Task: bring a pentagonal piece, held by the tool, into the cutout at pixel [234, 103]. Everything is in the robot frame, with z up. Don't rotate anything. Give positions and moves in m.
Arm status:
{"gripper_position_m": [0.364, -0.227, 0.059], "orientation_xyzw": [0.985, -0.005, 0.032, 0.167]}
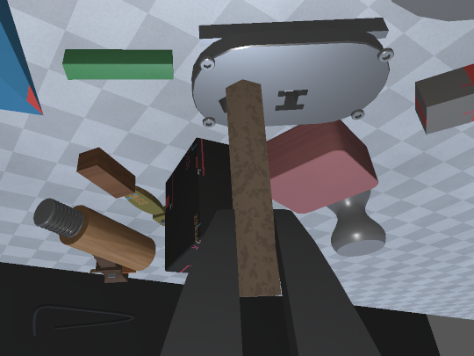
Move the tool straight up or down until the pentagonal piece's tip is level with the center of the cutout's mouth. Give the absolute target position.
[0.364, -0.227, 0.054]
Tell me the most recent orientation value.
[0.985, -0.005, 0.032, 0.167]
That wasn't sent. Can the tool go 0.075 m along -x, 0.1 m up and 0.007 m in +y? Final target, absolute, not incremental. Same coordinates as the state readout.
[0.289, -0.220, 0.159]
